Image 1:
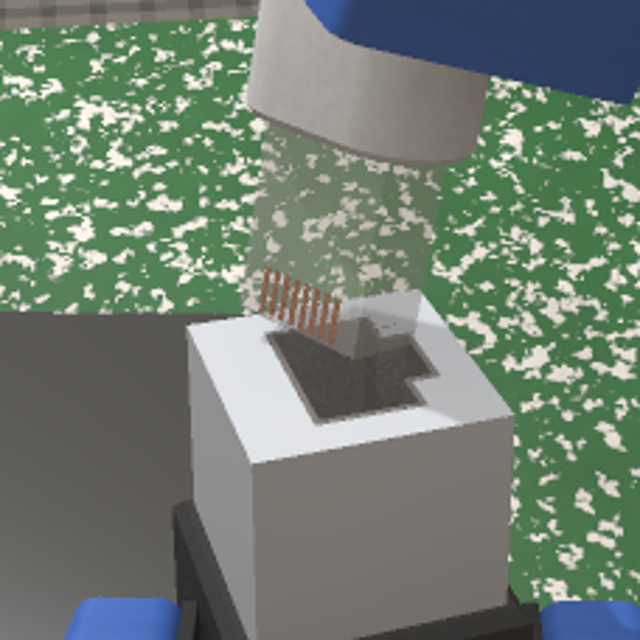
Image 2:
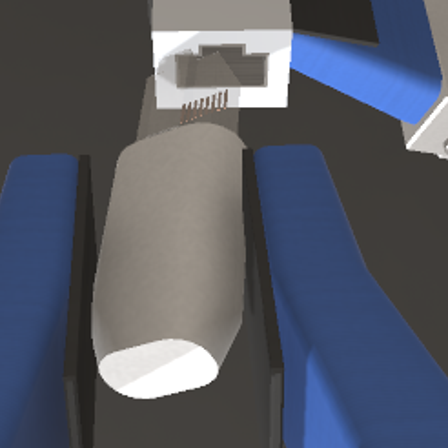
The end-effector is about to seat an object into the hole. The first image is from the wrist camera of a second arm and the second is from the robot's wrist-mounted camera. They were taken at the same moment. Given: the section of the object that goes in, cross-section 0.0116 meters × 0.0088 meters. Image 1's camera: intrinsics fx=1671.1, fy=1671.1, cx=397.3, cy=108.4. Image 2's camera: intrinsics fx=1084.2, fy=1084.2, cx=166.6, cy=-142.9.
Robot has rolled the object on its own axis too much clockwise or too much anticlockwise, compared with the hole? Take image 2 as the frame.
anticlockwise
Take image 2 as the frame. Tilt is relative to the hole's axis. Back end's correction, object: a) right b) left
a
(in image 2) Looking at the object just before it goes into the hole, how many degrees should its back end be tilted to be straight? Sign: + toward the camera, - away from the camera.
-12°
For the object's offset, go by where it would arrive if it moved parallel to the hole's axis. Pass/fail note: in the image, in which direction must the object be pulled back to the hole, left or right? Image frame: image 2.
Right
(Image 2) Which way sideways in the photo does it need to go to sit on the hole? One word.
right
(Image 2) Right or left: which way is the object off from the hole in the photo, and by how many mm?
Left, 4.0 mm
